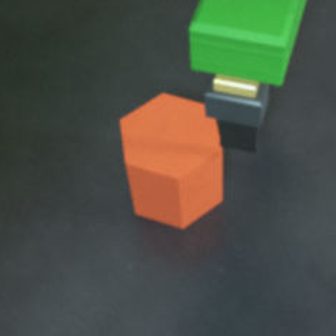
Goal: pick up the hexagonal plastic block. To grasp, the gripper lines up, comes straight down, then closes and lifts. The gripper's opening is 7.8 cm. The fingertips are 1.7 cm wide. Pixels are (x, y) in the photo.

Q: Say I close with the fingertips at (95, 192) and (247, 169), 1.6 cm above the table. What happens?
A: It's held firmly, and lifts cleanly.
